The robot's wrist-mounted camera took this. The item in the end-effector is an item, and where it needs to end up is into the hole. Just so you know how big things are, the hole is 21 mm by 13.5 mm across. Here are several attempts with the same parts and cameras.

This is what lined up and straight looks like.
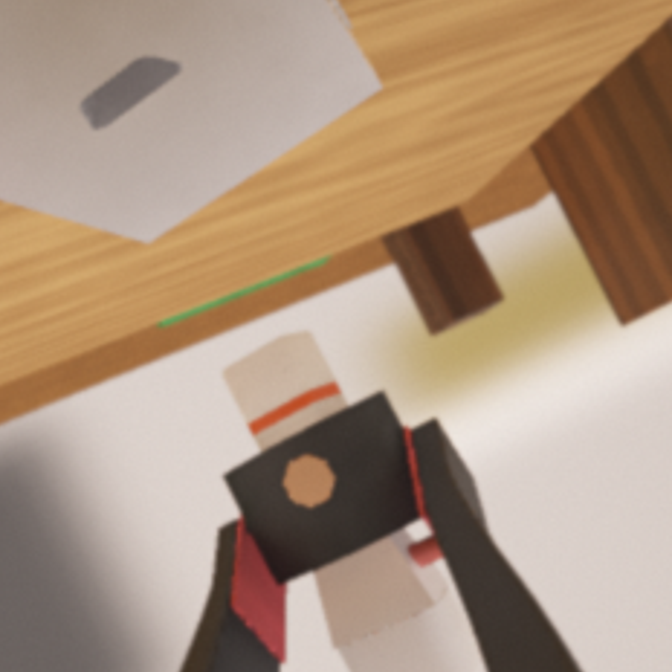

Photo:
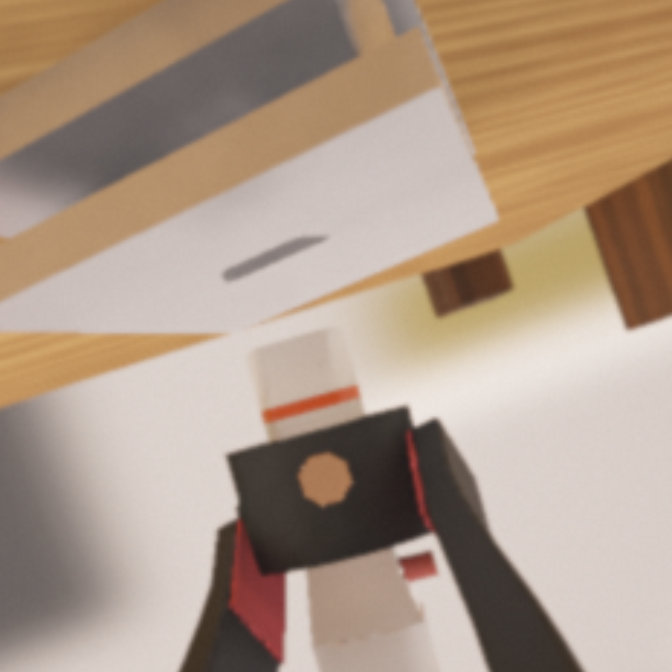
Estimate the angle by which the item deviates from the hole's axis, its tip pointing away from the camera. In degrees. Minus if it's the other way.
-1

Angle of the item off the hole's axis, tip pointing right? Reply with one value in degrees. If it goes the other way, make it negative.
5

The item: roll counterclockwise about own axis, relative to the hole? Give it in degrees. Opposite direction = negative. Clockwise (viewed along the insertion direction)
-11

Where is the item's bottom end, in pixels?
(291, 339)

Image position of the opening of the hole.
(269, 257)

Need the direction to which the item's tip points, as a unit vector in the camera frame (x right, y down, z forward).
[-0.27, -0.96, -0.10]

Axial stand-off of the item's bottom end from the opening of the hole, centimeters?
1.5 cm

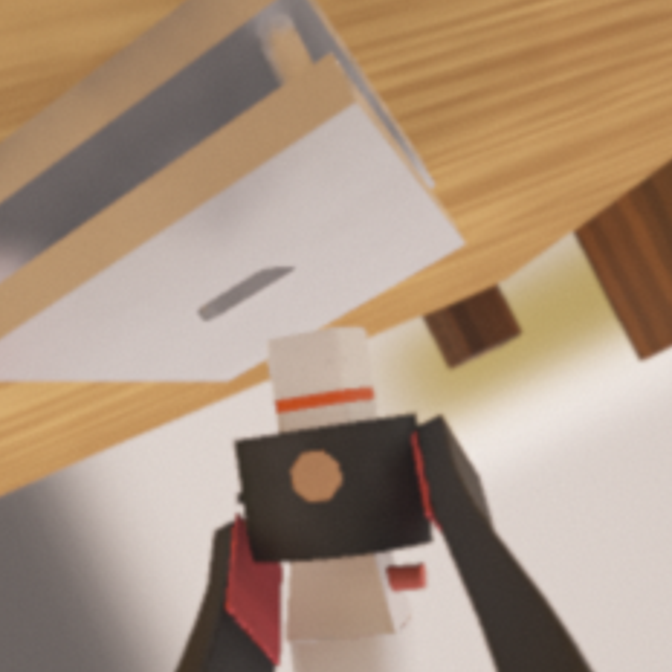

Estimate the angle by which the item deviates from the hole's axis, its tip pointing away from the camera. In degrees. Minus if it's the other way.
-4

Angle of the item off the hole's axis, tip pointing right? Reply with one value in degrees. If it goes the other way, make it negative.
19

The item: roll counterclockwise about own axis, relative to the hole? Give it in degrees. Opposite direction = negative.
0

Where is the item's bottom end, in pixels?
(309, 335)

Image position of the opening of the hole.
(241, 292)

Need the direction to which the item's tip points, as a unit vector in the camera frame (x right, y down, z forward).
[-0.15, -0.99, -0.08]

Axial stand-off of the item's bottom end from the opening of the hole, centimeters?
1.4 cm

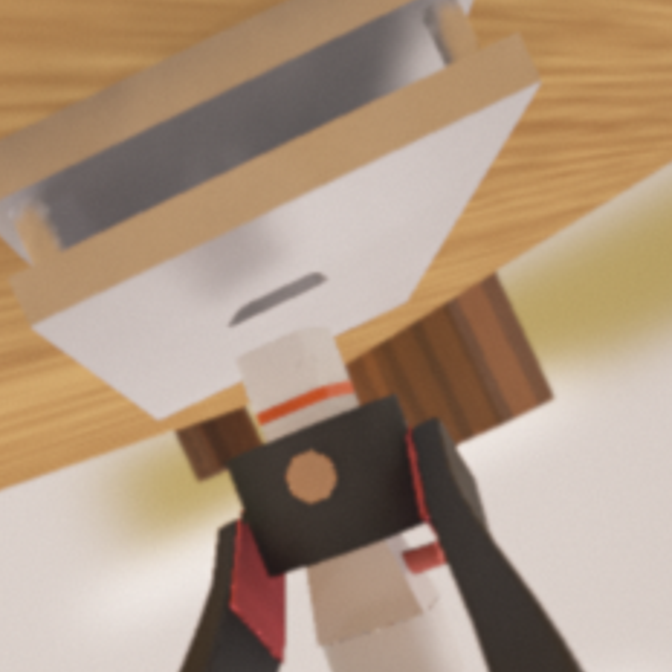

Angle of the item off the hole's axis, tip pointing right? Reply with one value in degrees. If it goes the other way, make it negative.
5

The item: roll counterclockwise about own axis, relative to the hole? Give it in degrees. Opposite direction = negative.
19

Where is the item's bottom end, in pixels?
(275, 344)

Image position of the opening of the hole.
(277, 297)

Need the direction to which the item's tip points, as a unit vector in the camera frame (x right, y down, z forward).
[-0.35, -0.93, 0.00]

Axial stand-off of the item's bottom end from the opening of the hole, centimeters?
0.8 cm

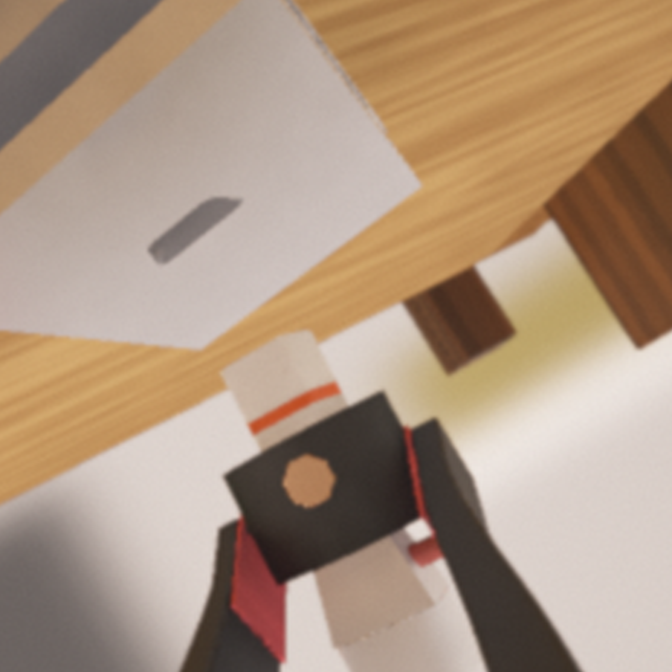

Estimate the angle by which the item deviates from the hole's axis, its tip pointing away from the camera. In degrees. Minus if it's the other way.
-3

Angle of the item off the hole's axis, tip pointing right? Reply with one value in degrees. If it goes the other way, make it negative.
5

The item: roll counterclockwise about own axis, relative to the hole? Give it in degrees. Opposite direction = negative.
0

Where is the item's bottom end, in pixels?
(259, 353)

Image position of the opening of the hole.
(191, 228)

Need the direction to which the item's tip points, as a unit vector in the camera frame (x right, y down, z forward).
[-0.45, -0.89, 0.00]

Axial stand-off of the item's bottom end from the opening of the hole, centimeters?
2.8 cm

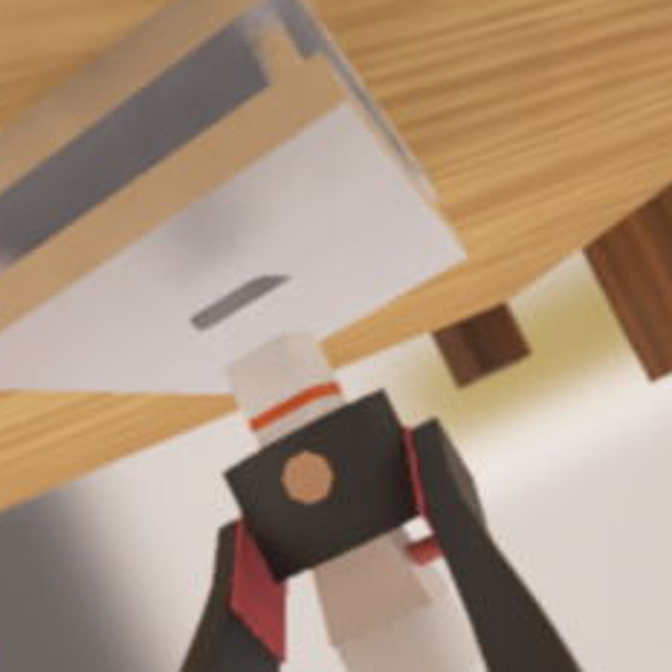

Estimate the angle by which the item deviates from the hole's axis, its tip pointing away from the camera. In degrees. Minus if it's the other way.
0

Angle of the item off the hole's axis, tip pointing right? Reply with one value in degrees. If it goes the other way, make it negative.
0

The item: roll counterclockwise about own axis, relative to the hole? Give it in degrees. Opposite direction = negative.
0

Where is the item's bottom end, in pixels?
(261, 352)

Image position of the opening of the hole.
(235, 301)

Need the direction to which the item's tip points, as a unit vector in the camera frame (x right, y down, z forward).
[-0.44, -0.90, 0.04]

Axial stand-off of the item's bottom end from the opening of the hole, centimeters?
1.1 cm

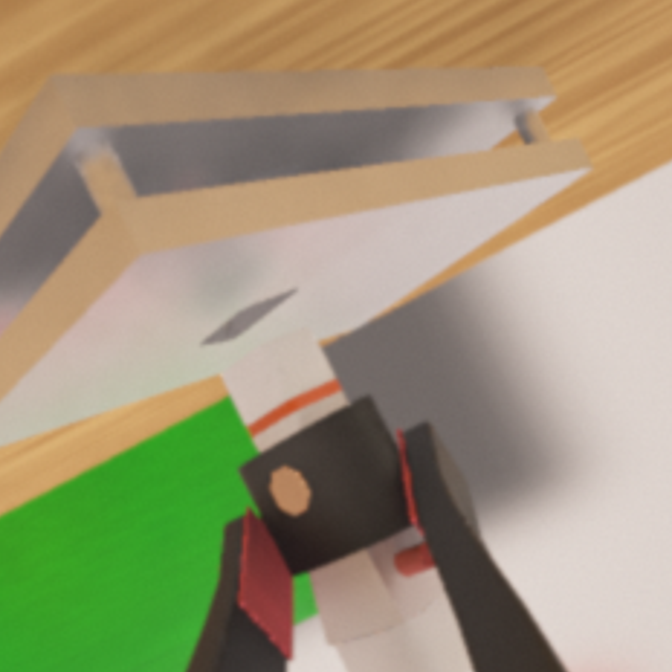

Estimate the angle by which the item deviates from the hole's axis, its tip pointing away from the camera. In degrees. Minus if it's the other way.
0

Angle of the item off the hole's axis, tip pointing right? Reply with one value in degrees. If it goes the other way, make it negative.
0

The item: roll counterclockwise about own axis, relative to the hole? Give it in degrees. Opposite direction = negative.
0

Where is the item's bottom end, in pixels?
(259, 353)

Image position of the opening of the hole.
(243, 320)

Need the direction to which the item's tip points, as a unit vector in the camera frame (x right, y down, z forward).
[-0.45, -0.89, 0.00]

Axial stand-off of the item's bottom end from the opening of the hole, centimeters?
0.7 cm

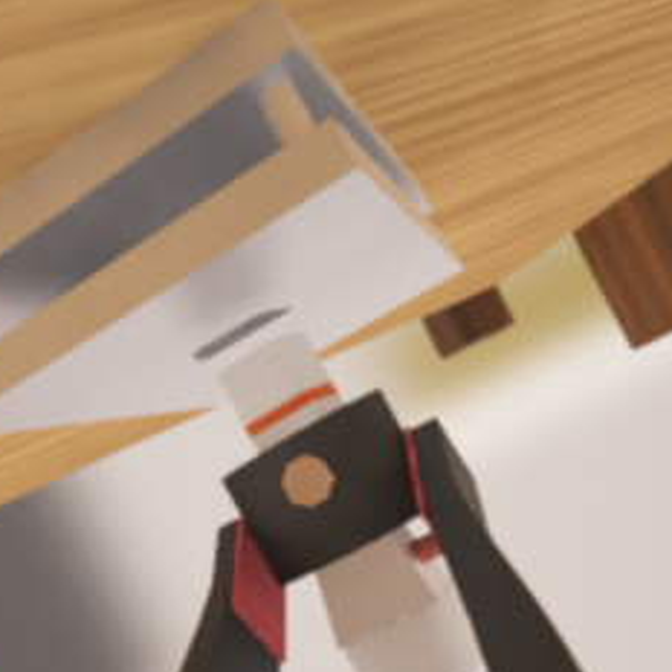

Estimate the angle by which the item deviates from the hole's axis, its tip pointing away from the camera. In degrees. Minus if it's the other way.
1

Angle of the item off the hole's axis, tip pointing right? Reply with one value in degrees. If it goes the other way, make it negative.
-2

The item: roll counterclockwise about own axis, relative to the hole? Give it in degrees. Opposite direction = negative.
0

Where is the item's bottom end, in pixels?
(254, 356)

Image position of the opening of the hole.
(237, 334)

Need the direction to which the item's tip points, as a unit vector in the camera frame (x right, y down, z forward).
[-0.48, -0.88, 0.02]

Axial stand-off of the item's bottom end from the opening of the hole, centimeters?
0.5 cm
